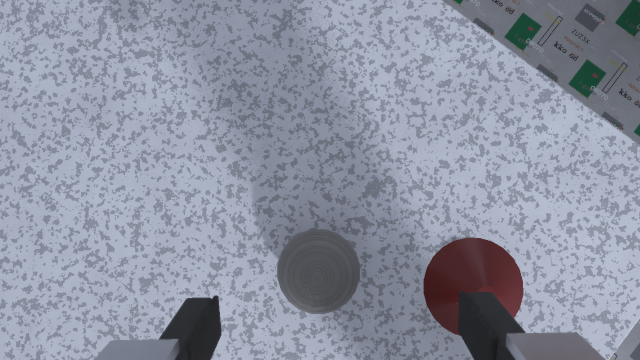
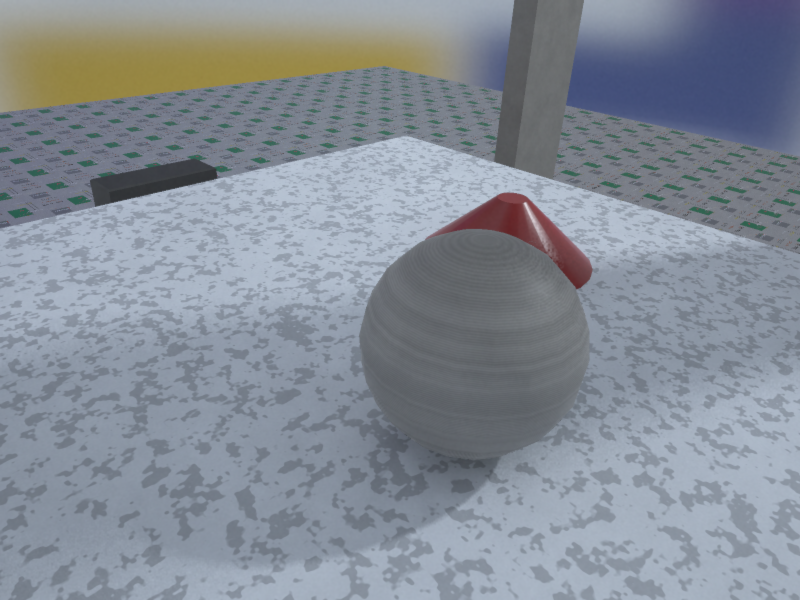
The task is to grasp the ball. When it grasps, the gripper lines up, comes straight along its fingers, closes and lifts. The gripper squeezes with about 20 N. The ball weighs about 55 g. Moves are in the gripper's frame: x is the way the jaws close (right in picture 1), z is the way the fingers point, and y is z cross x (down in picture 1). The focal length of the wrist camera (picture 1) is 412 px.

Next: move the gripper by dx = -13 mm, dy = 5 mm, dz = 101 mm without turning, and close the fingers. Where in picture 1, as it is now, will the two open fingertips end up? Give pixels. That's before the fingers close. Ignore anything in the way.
[240, 239] and [387, 236]

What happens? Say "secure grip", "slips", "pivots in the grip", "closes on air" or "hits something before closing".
slips

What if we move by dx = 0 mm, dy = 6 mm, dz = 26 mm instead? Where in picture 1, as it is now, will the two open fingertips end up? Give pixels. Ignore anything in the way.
[235, 296] and [440, 292]

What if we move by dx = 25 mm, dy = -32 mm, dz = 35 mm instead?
[287, 211] and [491, 206]

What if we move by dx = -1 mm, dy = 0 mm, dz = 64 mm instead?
[248, 253] and [420, 250]

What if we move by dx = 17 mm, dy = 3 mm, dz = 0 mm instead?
[264, 321] and [502, 316]

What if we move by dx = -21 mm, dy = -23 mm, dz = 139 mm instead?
[237, 185] and [368, 181]

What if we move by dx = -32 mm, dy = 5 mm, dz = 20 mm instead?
[162, 302] and [372, 298]

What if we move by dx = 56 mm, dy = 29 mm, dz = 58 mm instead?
[353, 306] and [527, 302]

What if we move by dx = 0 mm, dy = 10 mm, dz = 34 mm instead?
[239, 297] and [435, 293]
